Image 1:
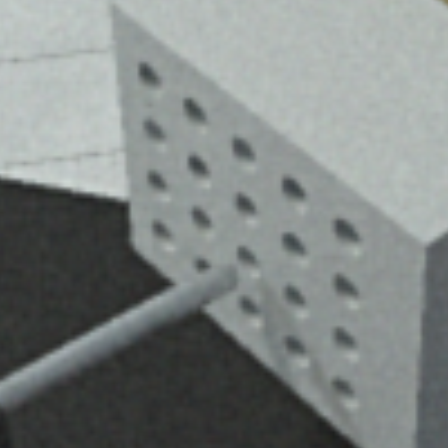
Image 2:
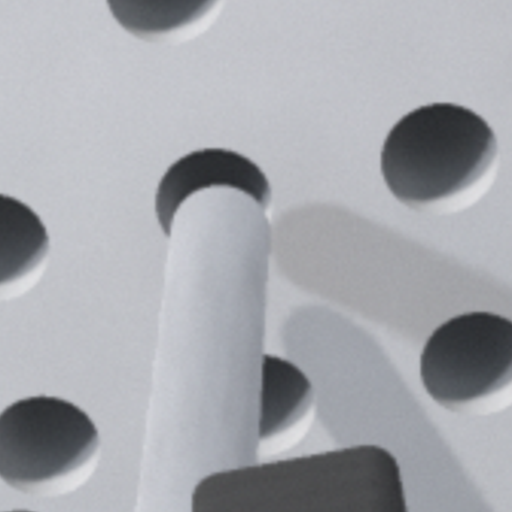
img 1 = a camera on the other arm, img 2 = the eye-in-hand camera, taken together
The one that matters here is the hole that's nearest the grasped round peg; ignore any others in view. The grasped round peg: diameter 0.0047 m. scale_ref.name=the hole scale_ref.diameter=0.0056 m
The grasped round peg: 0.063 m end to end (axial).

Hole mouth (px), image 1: [248, 261]
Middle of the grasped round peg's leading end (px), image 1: [232, 273]
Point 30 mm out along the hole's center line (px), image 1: [87, 361]
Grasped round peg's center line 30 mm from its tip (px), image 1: [64, 365]
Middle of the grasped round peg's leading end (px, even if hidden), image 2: [221, 227]
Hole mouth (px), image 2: [214, 203]
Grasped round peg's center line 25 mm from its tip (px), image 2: [200, 458]
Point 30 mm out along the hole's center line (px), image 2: [219, 490]
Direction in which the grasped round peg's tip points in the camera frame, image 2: [0.03, -0.53, 0.85]
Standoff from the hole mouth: 3.3 mm
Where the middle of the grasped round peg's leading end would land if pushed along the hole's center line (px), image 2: [220, 200]
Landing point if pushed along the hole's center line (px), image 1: [249, 262]
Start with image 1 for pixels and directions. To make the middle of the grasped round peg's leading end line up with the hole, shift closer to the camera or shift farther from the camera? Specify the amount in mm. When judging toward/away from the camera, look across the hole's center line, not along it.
Farther, 0.3 mm
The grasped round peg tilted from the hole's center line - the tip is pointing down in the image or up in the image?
Down
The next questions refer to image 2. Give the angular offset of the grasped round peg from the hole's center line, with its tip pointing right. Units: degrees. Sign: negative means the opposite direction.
+2.4
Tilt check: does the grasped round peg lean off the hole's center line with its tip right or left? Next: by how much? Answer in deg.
Right, 2.4 degrees
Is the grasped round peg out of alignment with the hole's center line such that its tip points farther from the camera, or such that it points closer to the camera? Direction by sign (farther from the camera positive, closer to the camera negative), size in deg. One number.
+1.1
